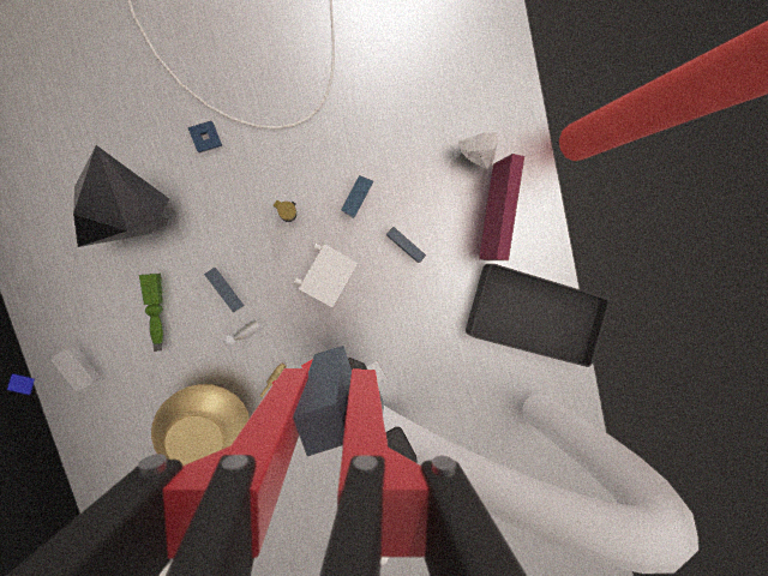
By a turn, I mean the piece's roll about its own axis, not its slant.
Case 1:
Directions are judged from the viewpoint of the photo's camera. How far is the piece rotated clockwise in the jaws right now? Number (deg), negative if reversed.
-18
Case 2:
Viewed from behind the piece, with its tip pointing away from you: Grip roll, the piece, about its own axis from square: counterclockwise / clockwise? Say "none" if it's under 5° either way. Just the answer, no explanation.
Counterclockwise
